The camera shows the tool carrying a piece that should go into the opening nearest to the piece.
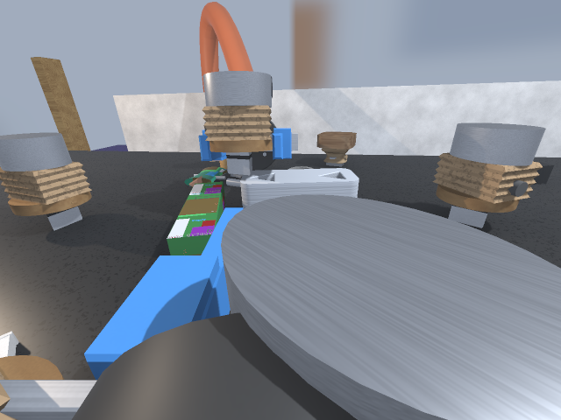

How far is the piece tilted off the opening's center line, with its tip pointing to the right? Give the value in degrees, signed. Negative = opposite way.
-1
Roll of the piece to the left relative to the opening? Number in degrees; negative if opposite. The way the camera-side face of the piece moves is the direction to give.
0
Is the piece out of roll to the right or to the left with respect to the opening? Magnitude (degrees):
0 deg
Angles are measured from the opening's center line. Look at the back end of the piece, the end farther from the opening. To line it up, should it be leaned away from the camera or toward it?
Toward it
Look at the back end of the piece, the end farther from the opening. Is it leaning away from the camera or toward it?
Away
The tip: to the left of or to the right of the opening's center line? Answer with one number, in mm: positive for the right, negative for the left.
-22
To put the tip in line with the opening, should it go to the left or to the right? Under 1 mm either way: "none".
Right
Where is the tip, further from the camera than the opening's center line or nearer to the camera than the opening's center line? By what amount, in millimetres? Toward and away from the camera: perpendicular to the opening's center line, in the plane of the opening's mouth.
Unclear from this view: somewhere between 1 mm nearer and 13 mm further. I'd look again from closer, or from another side.
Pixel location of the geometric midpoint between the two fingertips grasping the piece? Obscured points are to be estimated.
(241, 147)
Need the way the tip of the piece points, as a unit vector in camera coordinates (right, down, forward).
[0.02, 0.95, 0.31]
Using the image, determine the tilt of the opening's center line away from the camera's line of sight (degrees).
73 deg
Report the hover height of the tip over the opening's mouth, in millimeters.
4 mm
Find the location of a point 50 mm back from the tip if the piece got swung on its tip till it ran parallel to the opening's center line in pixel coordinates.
(238, 118)
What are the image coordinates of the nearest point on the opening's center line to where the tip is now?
(265, 172)
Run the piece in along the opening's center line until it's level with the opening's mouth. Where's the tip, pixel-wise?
(243, 177)
